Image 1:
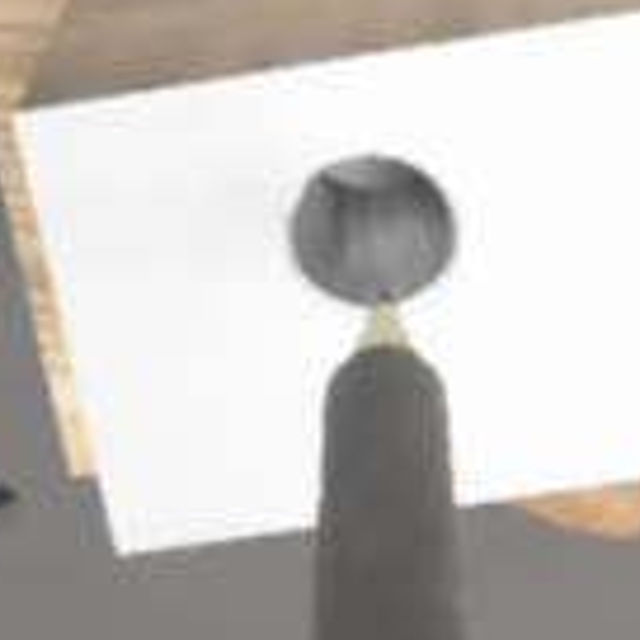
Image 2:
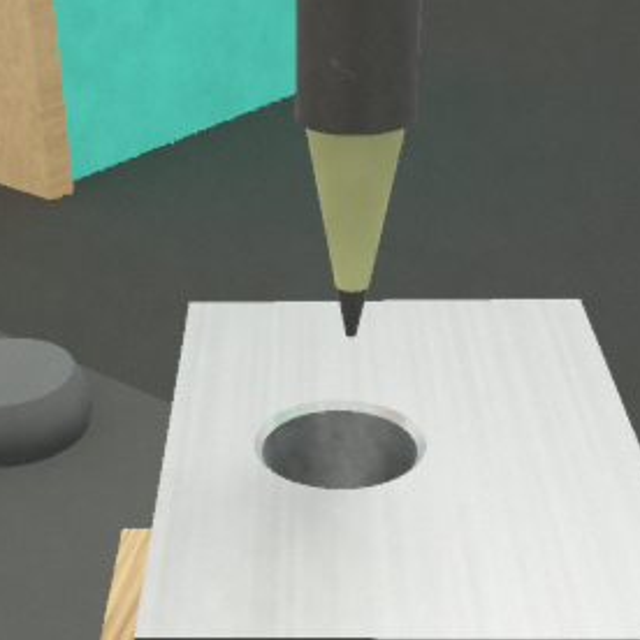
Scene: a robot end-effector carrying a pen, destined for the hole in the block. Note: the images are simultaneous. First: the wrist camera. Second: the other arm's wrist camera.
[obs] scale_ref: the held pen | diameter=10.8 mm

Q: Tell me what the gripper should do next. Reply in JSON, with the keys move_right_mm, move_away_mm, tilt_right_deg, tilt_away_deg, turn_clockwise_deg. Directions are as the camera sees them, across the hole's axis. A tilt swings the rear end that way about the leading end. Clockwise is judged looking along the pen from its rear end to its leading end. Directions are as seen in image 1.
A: {"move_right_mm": -1.1, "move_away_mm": -0.8, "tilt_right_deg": 0, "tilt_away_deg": 0, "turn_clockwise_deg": 0}

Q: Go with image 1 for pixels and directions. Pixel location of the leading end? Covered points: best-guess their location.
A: [384, 295]

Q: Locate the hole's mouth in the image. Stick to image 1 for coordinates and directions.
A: [372, 237]

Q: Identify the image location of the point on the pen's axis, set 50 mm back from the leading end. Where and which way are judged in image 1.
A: [388, 586]

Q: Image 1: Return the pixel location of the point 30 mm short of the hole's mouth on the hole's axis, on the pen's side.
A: [372, 375]

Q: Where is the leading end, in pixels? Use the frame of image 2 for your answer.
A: [351, 335]

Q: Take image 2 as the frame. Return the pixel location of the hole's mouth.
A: [339, 442]

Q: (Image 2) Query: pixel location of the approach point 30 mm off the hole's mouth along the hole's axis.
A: [345, 159]

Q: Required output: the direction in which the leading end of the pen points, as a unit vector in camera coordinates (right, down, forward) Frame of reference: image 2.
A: [0.04, 0.81, 0.59]

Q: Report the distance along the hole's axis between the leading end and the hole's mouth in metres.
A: 0.0119 m

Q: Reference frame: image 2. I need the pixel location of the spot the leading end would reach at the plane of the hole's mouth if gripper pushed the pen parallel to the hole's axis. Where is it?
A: [348, 437]

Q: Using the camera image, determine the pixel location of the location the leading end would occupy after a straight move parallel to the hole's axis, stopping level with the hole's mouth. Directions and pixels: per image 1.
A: [383, 244]
